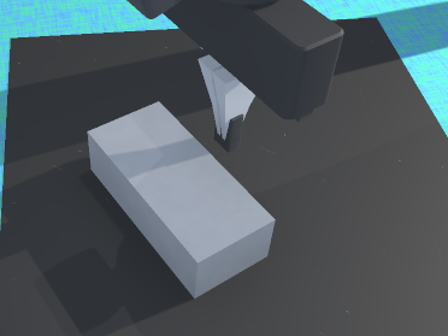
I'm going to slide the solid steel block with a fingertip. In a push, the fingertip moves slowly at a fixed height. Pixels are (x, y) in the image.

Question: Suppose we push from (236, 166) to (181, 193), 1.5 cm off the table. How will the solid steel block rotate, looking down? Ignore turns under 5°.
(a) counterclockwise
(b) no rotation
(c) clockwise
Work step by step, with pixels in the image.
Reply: In the image, it goes mostly left.
The center of mass is at (175, 192). Projected to the push's height, it's at (175, 197).
The push's line passes through the center of mass.
Pushing left, through the center of mass, slides it with almost no turn.
Answer: b
